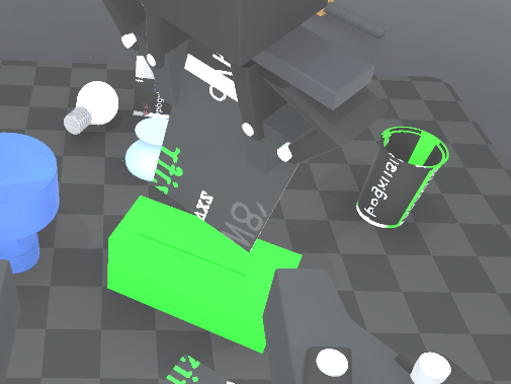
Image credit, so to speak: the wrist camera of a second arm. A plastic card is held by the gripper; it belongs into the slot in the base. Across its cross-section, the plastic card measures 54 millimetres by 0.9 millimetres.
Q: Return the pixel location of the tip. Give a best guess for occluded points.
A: (199,217)
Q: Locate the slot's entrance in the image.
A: (190,253)
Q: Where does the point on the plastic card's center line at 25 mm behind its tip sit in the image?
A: (214,179)
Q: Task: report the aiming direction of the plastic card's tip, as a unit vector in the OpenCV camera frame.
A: [-0.15, 0.54, 0.82]
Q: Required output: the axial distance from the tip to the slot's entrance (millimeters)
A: 20
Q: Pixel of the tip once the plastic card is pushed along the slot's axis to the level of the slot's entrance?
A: (193,247)
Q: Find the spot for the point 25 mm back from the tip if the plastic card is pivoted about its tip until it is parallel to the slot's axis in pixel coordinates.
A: (208,173)
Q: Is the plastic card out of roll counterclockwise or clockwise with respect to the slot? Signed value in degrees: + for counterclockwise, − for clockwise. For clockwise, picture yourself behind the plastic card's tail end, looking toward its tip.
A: -12
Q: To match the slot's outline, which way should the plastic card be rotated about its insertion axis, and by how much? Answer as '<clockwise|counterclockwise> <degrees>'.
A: counterclockwise 12
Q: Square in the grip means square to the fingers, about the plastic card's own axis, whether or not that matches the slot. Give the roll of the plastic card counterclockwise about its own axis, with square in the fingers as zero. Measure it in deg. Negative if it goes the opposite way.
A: 15
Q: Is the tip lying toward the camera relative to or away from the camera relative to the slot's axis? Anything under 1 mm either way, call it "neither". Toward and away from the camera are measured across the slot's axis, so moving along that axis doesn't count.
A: away
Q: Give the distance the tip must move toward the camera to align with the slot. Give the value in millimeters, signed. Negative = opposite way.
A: 4
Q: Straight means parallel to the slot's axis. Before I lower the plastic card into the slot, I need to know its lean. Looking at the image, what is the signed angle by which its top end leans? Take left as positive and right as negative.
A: -7°
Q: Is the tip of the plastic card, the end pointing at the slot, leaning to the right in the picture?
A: No
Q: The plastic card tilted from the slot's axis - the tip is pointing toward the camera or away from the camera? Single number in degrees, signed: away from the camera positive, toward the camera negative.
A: 6
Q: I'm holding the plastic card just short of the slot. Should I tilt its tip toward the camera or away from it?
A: Toward the camera.
